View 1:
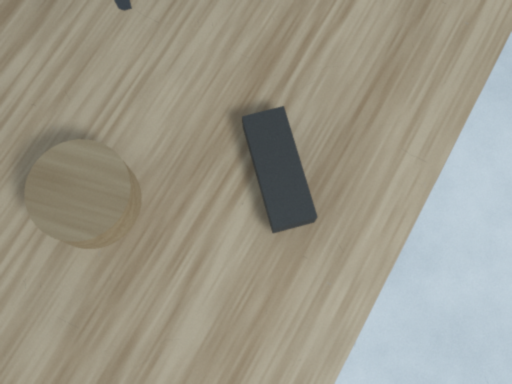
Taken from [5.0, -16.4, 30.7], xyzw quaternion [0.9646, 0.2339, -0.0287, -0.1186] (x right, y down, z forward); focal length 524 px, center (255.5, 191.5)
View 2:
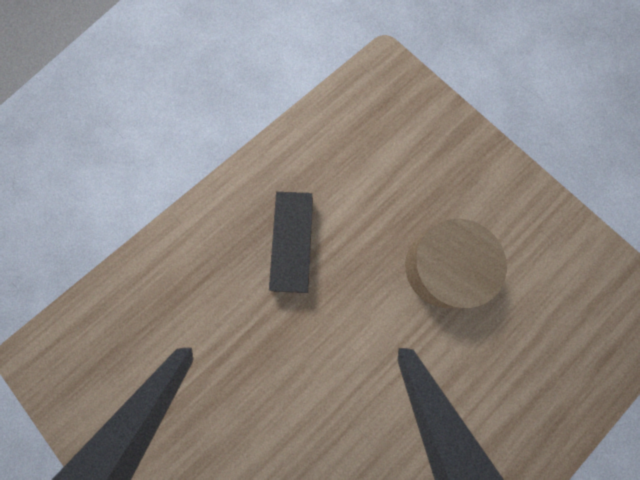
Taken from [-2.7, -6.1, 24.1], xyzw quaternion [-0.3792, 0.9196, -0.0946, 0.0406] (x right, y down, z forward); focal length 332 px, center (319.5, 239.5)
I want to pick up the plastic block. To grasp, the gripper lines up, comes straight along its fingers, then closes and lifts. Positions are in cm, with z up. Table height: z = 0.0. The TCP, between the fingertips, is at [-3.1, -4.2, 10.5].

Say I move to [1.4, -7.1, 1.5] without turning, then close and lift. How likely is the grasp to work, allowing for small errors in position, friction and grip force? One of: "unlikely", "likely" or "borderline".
borderline

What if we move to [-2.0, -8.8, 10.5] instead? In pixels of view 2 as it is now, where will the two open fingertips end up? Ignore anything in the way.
[259, 250] and [452, 251]

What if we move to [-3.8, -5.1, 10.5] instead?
[220, 347] and [425, 348]
